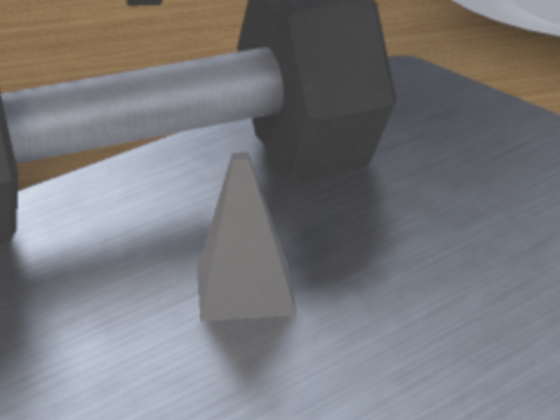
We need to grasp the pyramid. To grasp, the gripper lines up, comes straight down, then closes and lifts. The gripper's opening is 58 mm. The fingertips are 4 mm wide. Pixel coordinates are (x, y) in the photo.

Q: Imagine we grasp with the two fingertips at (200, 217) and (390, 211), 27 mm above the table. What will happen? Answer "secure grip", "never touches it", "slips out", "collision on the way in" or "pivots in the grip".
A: secure grip
